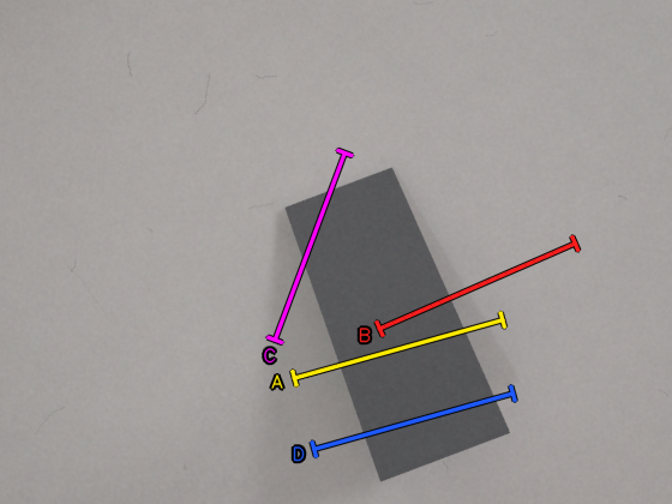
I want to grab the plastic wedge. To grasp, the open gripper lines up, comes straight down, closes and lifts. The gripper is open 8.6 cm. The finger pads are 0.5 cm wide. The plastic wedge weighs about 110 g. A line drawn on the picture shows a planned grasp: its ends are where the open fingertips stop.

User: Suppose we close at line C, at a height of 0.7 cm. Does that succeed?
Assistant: No.
